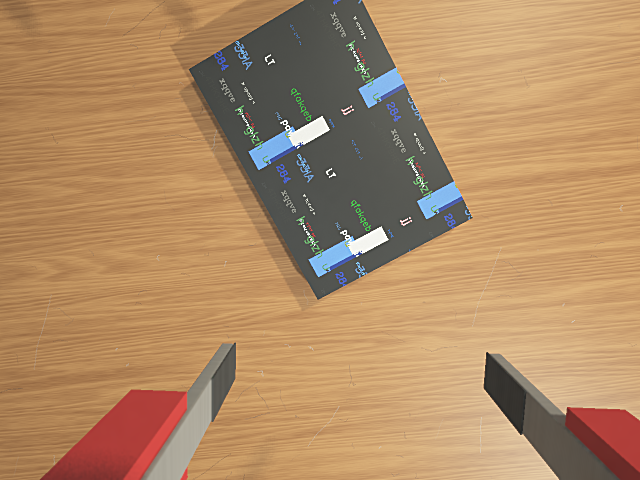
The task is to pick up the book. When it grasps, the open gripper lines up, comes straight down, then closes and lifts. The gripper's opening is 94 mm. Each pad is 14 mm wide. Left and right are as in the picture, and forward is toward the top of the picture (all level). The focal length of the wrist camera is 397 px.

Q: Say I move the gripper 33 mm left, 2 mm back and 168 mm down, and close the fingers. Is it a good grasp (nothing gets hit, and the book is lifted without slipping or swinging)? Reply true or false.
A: false

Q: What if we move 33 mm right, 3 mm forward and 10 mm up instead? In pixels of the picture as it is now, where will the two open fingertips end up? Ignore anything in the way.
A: [321, 364] and [592, 375]

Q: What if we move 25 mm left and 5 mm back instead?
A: [171, 372] and [417, 382]
